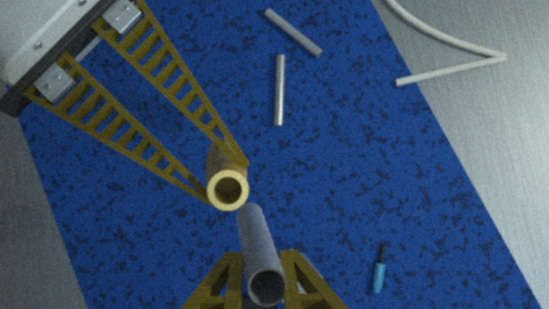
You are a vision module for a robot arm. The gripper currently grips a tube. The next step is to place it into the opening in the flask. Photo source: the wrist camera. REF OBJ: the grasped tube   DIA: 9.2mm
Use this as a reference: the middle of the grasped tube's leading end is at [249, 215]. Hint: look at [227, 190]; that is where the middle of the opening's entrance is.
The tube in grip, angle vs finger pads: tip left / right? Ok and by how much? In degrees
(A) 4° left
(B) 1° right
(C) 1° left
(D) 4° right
A
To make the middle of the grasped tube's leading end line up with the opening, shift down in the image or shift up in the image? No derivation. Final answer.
Down
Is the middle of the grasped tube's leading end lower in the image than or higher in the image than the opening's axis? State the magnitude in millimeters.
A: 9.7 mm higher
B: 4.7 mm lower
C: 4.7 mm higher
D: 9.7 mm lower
C
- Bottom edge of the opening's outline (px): [228, 204]
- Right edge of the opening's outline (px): [242, 190]
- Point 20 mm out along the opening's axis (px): [229, 199]
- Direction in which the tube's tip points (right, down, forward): [-0.10, -0.07, 0.99]
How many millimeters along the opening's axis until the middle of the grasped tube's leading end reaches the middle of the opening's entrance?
Can't tell exactly when looking along the axis: probably 63 to 91 mm. A side view would help.
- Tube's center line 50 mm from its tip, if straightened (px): [260, 259]
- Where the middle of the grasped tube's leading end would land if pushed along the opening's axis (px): [240, 180]
